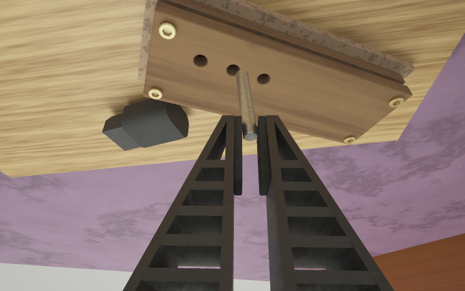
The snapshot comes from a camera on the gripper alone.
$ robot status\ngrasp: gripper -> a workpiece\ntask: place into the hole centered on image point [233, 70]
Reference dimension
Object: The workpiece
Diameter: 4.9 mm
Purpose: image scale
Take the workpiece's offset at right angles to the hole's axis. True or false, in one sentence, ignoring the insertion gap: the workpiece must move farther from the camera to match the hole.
True, it must move farther from the camera.

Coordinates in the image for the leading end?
[241, 74]

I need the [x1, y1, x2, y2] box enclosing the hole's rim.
[226, 65, 240, 76]

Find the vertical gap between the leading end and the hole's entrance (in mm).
13.3

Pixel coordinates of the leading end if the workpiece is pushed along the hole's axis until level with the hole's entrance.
[240, 52]

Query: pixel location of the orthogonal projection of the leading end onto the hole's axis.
[234, 92]
